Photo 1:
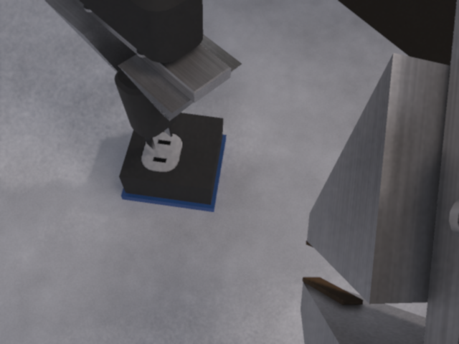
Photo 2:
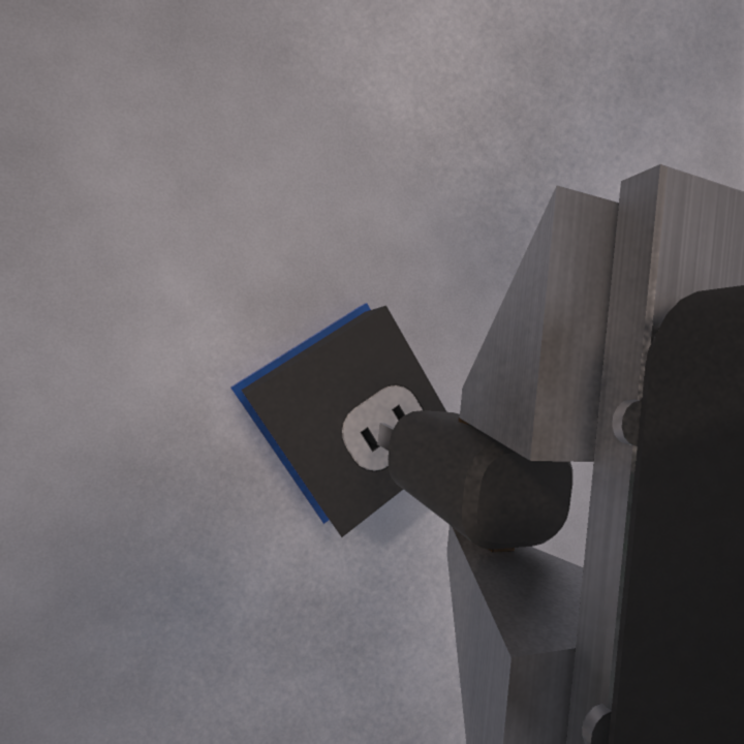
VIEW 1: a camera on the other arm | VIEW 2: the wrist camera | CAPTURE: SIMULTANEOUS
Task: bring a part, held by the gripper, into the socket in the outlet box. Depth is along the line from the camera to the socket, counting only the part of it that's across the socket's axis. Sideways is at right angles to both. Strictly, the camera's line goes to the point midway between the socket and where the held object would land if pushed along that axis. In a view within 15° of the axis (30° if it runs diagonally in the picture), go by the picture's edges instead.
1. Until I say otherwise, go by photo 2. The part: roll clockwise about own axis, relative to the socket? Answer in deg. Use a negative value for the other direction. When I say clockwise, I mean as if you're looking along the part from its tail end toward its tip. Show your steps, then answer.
Across its tip, its midline runs from (398, 444) to (401, 423)
Matched to the socket, that would run from (405, 442) to (395, 425)
So it's rolled about 38° clockwise
Answer: 38

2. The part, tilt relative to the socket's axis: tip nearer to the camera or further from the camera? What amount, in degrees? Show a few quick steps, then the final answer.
If it were straight, the part would be seen about 25° from end-on
It's seen about 27° from end-on
Its tail end leans 27 - 25 = 2° further from the camera, so its tip points nearer to the camera
Answer: 2 degrees nearer

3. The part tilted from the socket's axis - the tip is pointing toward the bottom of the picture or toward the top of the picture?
Up

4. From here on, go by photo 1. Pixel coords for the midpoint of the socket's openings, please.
(162, 151)

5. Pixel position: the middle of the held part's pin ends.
(160, 140)

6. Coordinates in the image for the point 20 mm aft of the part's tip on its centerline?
(154, 118)

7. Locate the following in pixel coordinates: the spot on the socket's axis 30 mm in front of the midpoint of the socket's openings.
(156, 121)

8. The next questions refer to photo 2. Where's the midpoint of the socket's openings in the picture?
(385, 428)

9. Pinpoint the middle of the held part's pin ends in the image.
(400, 434)

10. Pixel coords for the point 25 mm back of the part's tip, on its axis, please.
(442, 455)

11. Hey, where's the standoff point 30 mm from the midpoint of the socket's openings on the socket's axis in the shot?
(428, 445)

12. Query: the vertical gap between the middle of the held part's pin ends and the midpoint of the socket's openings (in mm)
11.7

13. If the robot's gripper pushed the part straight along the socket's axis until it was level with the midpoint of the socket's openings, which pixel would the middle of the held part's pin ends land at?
(385, 428)

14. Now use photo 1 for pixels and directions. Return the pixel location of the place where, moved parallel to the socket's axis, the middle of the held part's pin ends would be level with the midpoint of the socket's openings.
(162, 151)
